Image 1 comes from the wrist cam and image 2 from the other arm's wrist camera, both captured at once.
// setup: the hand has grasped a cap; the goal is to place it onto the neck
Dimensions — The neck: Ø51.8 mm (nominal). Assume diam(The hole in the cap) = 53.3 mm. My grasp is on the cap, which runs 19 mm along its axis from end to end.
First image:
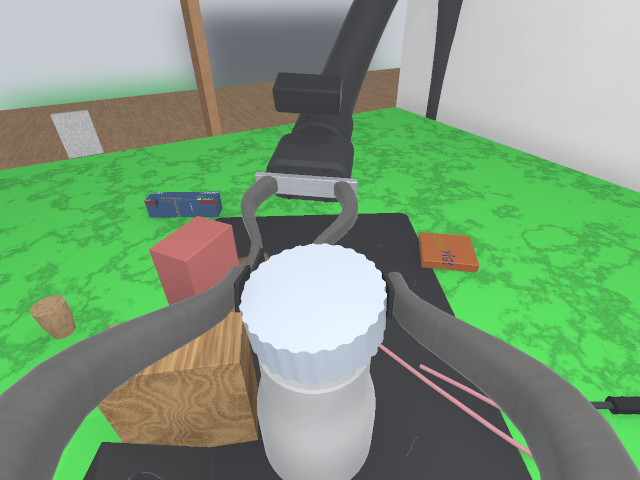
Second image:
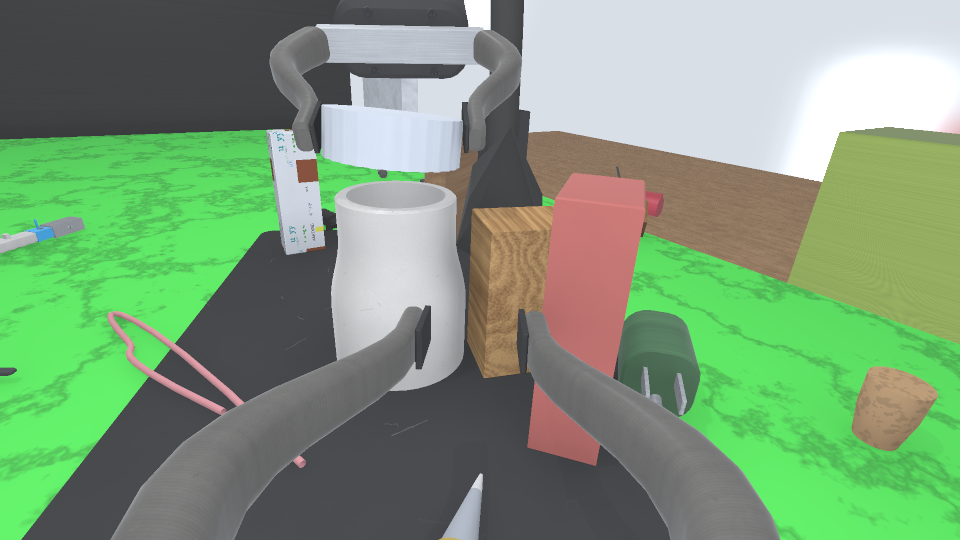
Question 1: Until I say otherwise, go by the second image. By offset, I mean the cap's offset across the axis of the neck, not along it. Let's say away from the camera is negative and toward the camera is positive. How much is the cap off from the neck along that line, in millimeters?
-2.2 mm
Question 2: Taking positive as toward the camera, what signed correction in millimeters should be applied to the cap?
+2.2 mm
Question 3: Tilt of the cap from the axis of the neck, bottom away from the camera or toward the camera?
toward
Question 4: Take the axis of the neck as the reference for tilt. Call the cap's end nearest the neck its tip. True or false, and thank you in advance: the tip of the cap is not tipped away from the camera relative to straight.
True
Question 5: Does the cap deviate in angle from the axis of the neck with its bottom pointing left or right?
left
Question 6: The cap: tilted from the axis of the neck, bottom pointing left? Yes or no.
yes
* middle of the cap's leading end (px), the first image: x=317, y=320
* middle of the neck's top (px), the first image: x=314, y=338
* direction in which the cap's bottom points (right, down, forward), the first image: [0.09, 0.78, 0.61]
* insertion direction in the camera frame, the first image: [0.01, 0.82, 0.57]
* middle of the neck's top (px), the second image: x=396, y=194
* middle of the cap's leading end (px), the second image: x=392, y=159
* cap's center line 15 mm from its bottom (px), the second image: x=394, y=123
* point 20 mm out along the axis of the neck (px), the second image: x=395, y=147
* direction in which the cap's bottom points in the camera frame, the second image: [-0.11, 0.93, 0.34]
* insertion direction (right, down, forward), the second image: [-0.04, 0.91, 0.41]
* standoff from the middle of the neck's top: 14.3 mm
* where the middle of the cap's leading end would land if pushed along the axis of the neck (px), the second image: x=393, y=192
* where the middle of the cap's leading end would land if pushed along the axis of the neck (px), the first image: x=317, y=342
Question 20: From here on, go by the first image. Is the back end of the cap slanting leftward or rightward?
It slants leftward.
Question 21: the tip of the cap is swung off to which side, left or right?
right
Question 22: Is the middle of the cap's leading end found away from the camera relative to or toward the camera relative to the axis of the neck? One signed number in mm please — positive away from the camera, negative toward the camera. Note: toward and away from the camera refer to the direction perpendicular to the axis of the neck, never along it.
-2.2
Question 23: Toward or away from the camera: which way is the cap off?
Toward the camera
